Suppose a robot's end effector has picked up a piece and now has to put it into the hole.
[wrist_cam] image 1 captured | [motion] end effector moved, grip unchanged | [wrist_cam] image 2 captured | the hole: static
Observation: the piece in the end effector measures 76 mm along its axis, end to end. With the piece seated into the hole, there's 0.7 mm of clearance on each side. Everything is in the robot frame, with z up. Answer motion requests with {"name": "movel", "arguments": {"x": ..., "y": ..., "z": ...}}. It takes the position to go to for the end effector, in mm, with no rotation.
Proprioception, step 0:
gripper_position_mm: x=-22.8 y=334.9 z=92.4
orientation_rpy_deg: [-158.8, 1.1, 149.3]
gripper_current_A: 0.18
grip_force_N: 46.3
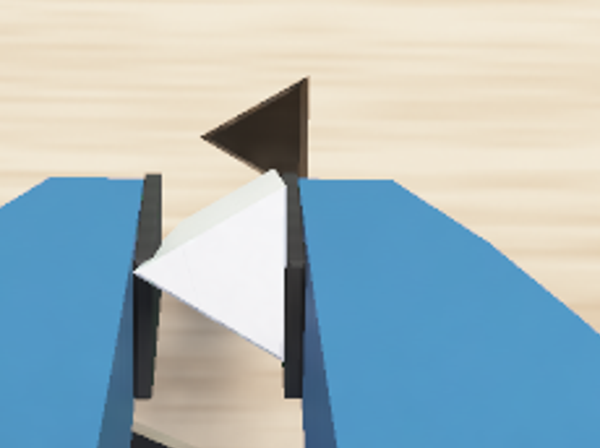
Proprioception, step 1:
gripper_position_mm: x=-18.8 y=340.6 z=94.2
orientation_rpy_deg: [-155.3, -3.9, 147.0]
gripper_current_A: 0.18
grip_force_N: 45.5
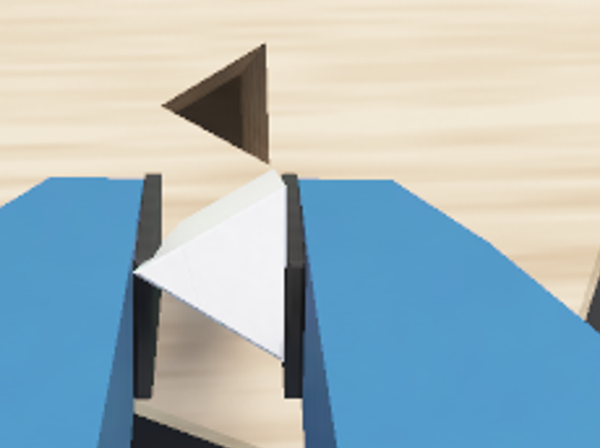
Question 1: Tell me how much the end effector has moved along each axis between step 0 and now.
x=4.0 y=5.7 z=1.8
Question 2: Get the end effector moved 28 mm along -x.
{"name": "movel", "arguments": {"x": -46.8, "y": 340.6, "z": 94.2}}
